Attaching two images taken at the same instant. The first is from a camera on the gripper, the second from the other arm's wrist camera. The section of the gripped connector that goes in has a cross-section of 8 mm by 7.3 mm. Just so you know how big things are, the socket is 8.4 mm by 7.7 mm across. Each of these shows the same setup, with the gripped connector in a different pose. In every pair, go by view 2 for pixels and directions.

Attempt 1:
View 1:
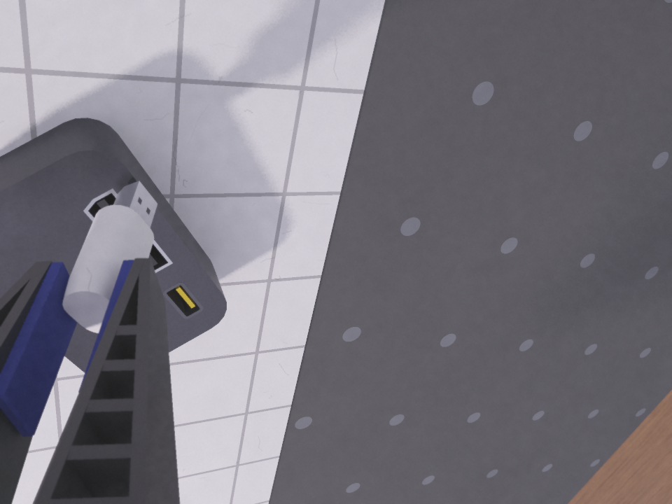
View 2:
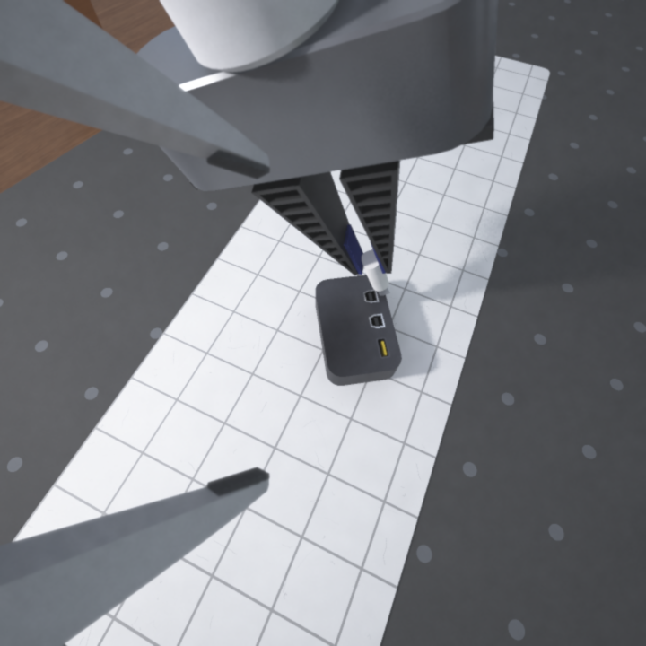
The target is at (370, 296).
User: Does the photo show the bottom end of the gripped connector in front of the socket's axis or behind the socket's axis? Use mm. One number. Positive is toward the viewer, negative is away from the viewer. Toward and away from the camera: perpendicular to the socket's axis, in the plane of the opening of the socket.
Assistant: -5.4
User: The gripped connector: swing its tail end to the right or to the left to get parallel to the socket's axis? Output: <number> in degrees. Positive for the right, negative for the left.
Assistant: 20
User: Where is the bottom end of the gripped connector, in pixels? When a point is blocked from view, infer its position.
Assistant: (383, 290)
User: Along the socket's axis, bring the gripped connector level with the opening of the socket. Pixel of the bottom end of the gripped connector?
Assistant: (382, 292)

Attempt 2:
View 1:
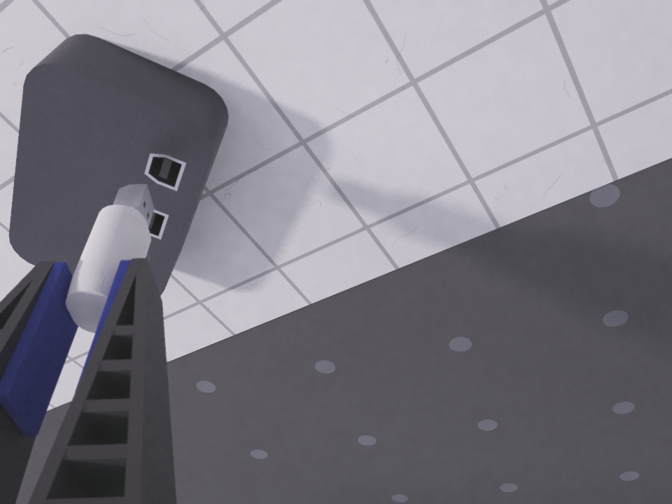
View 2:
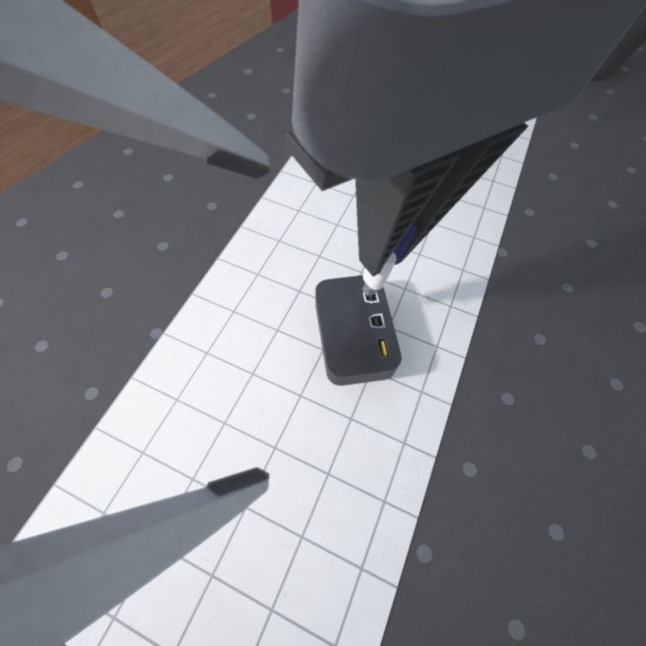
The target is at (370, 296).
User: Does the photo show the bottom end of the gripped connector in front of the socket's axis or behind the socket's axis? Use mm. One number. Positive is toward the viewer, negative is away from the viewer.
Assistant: 3.2
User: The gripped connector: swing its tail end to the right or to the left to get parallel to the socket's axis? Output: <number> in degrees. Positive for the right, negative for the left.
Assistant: -6
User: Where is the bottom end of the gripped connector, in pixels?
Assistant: (368, 290)
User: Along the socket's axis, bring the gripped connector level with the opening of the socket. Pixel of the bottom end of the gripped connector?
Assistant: (366, 299)

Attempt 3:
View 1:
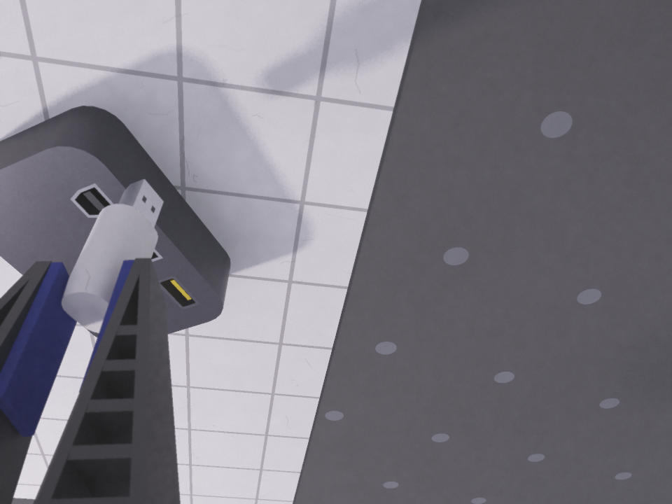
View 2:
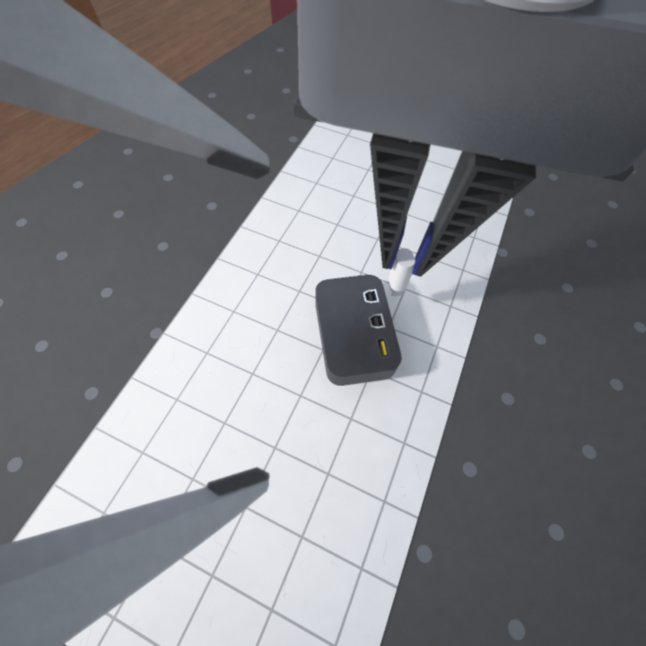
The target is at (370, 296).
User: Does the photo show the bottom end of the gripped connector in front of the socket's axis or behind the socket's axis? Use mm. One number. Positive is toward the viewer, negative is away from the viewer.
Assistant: -7.0
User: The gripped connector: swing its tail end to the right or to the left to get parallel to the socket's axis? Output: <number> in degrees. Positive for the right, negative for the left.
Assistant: 2
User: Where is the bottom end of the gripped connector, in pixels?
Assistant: (395, 291)
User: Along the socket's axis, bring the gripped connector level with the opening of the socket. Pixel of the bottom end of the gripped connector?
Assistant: (393, 294)

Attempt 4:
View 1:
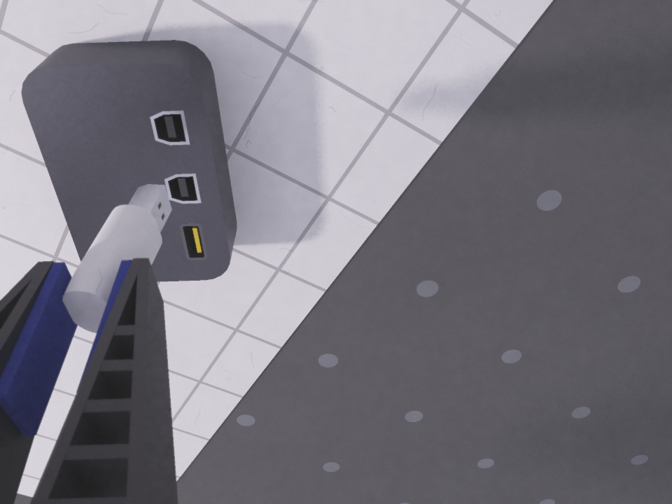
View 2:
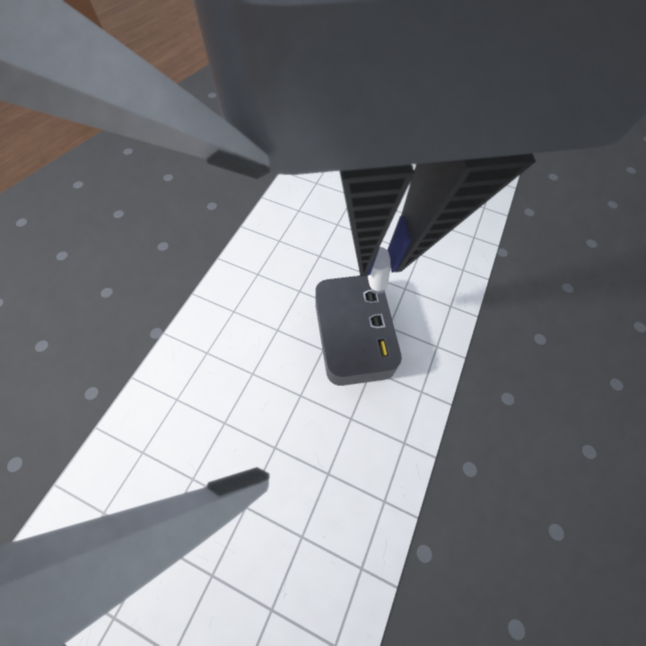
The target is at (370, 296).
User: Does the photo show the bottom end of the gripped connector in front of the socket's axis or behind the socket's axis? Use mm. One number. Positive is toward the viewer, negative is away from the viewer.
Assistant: 7.2
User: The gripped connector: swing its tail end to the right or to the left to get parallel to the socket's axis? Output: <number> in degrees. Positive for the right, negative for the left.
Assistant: 5
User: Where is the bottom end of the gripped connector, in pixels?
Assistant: (377, 288)
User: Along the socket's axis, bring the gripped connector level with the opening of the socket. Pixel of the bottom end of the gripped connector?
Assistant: (372, 306)

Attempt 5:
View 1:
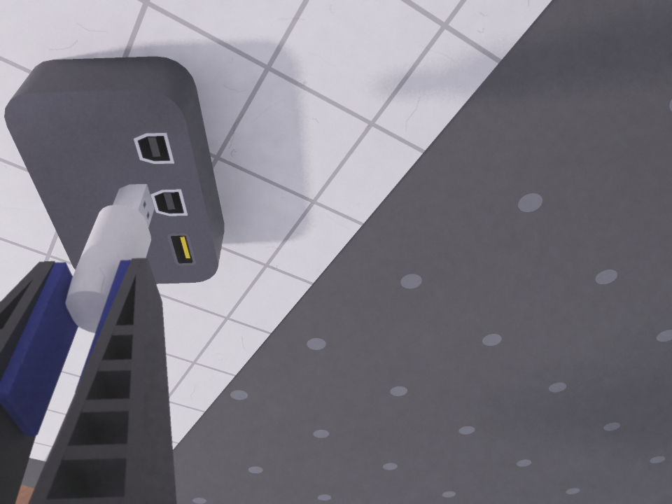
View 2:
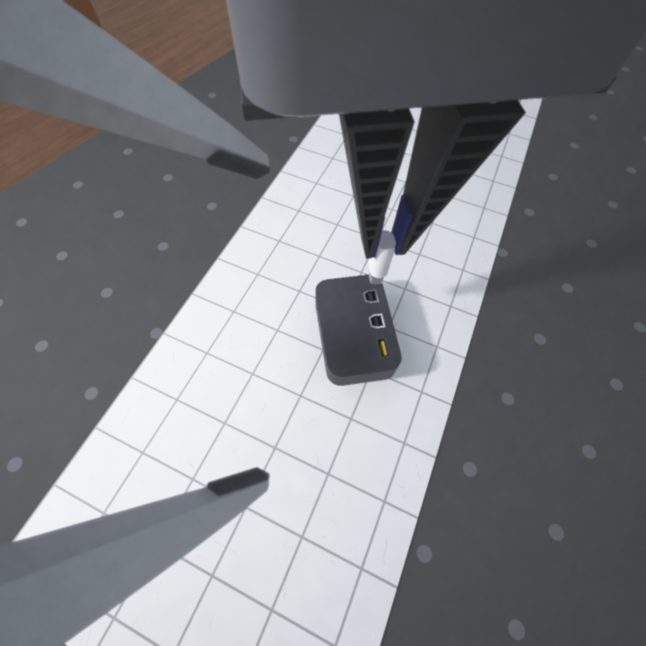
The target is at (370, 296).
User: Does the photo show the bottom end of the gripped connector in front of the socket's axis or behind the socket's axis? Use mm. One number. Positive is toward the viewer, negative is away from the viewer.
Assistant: 0.0
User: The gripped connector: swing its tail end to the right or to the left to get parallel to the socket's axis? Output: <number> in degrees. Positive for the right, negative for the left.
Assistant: 0
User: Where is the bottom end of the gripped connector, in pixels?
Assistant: (375, 279)
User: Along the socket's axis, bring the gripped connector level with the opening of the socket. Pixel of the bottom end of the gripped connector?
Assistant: (370, 296)
